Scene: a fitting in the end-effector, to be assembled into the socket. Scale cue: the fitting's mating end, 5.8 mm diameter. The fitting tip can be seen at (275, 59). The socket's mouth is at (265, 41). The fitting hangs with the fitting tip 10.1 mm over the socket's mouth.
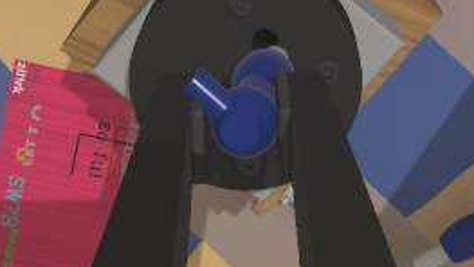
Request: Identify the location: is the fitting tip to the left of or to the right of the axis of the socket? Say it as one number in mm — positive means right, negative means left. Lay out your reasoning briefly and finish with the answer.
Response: Tip at (275, 59), socket at (265, 41)
Gap along the axis ≈ 10.1 mm
Pushed straight in, it lands at (275, 42)
Its miss has a component of 10.5 px right
Scale that way ≈ 4.43 px/mm
Offset = 10.5 / 4.43 = 2.4 mm
So: 2.4
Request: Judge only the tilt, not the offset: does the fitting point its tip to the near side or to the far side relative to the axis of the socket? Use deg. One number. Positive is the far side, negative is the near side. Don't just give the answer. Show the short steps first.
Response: Tip at (275, 59)
50 mm back along its center line: (240, 131)
If it were straight, that would be at (272, 173)
The difference has a component of 38.7 px to the near side
At about 5.76 px/mm, that's 38.7 / 5.76 = 6.7 mm
Its rear end leans asin(6.7 / 50) = 8° that way, so its tip points to the far side
So: 8
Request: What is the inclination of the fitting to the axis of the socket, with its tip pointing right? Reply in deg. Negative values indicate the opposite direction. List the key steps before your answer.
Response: Tip at (275, 59)
50 mm back along its center line: (240, 131)
If it were straight, that would be at (272, 173)
The difference has a component of 33.8 px left
At about 6.14 px/mm, that's 33.8 / 6.14 = 5.5 mm
Its rear end leans asin(5.5 / 50) = 6° that way, so its tip points right
So: 6
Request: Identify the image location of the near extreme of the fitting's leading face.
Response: (275, 45)
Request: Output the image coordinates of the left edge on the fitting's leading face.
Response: (261, 58)
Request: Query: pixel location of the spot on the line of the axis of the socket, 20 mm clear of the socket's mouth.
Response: (263, 76)
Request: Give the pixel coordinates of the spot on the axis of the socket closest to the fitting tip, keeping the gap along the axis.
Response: (264, 58)
